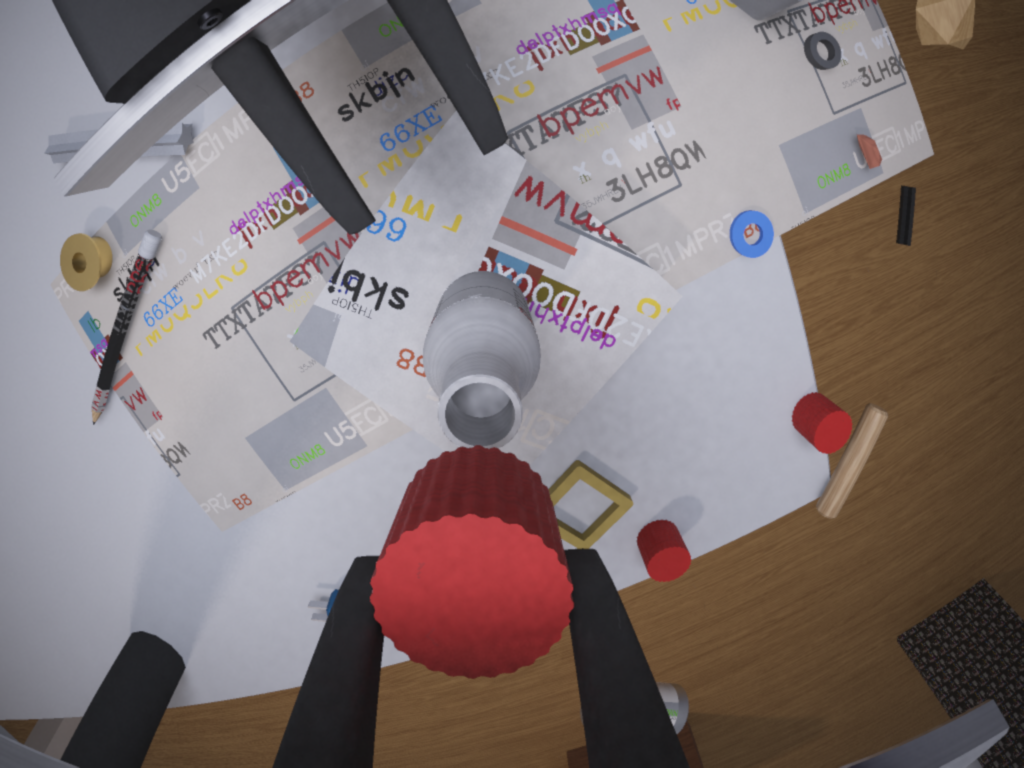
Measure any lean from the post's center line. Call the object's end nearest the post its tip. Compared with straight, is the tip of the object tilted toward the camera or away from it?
The tip is tilted 10° away from the camera.

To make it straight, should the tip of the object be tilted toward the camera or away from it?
The tip should be tilted 10° toward the camera.

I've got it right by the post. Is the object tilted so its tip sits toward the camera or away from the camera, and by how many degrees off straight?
Tip away from the camera, 10°
